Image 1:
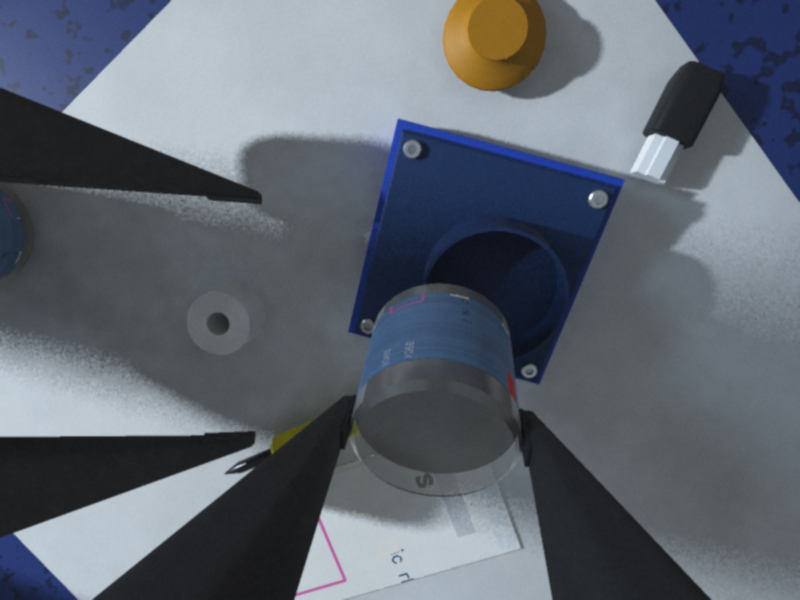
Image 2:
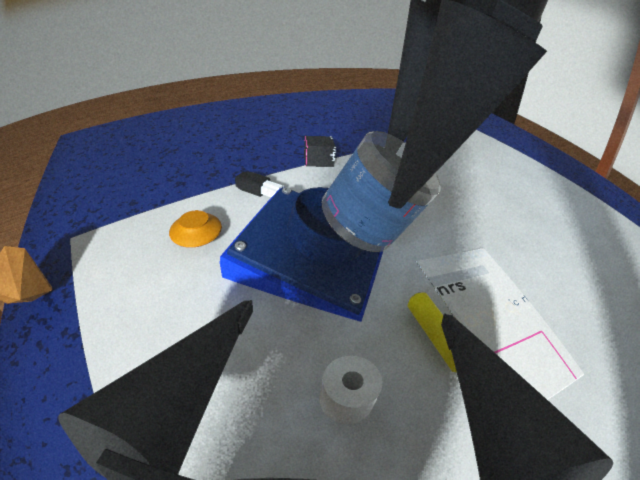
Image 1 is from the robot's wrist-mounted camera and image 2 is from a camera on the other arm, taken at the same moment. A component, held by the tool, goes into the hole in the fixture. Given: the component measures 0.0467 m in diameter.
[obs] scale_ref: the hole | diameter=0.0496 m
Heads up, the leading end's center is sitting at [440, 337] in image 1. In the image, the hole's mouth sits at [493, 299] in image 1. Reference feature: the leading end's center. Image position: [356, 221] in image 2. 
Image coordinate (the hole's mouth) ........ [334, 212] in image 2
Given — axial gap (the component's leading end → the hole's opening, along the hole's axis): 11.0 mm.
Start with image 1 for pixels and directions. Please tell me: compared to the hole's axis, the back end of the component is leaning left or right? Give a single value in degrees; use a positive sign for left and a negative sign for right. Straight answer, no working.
2

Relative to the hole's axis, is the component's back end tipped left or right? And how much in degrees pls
2° left

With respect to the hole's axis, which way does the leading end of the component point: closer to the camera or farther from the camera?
closer

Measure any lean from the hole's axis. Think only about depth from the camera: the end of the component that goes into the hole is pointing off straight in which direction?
Toward the camera

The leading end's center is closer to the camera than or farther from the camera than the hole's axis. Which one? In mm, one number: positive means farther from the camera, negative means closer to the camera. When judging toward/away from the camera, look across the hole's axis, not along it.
8.8
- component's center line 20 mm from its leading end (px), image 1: [438, 377]
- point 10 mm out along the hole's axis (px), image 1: [495, 309]
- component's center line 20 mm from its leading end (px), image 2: [376, 196]
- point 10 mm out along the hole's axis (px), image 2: [339, 199]
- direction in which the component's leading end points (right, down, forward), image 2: [-0.48, 0.63, 0.62]
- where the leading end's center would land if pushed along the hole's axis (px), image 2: [350, 235]
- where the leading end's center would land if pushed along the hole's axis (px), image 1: [441, 324]
